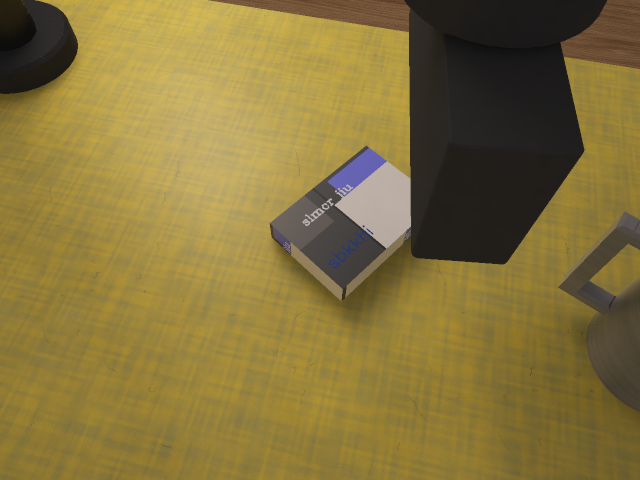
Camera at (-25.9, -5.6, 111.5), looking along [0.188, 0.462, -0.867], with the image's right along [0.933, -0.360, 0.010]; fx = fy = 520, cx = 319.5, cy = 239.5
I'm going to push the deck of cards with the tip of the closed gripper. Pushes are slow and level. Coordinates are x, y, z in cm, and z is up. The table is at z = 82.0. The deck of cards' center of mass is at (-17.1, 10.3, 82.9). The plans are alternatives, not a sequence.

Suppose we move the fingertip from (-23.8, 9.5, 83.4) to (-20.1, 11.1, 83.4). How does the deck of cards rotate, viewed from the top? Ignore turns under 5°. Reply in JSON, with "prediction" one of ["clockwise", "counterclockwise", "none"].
{"prediction": "clockwise"}

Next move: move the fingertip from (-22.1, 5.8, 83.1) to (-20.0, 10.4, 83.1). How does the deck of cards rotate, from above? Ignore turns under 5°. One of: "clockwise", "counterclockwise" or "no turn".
clockwise

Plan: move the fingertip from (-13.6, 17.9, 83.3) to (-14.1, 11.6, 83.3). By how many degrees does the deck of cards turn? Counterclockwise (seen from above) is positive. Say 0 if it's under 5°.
-24

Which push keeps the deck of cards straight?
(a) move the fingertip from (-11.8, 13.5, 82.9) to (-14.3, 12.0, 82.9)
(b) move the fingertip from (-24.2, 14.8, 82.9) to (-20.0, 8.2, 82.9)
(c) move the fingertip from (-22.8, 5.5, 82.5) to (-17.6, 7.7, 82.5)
(a)
